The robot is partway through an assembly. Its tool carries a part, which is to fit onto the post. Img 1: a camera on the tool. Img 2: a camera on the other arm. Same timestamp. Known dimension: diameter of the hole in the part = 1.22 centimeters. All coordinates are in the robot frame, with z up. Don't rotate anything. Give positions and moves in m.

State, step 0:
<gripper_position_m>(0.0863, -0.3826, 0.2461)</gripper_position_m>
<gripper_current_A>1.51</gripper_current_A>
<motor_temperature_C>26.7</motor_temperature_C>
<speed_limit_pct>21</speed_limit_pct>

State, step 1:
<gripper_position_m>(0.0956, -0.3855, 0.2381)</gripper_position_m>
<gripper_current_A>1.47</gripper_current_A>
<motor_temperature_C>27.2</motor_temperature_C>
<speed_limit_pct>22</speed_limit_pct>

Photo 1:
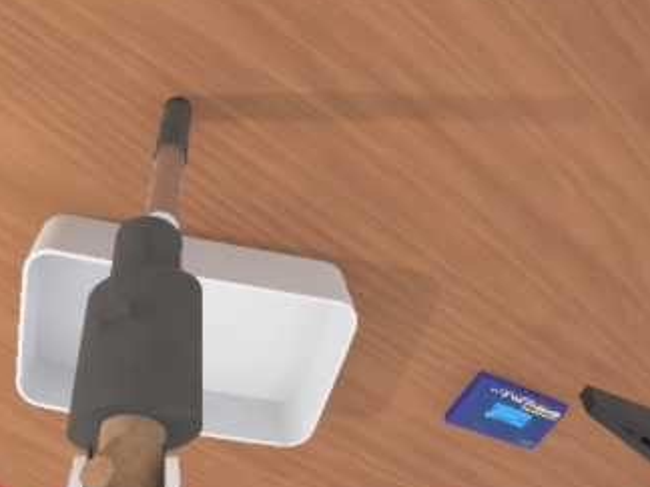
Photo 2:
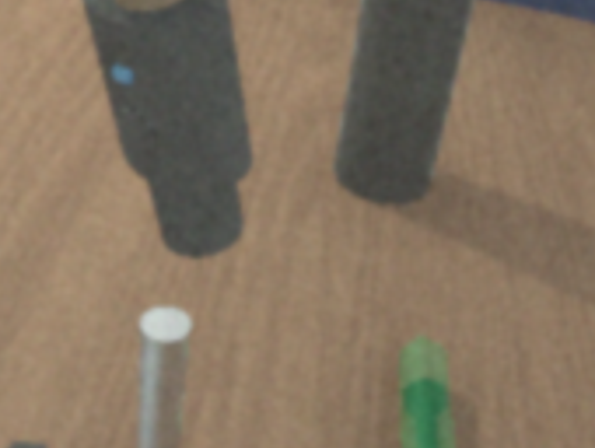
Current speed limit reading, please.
22%
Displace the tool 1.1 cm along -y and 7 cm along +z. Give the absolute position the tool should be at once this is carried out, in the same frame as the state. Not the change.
(0.0956, -0.3965, 0.3081)
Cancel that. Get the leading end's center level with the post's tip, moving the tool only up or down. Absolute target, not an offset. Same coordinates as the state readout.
(0.0956, -0.3855, 0.2133)
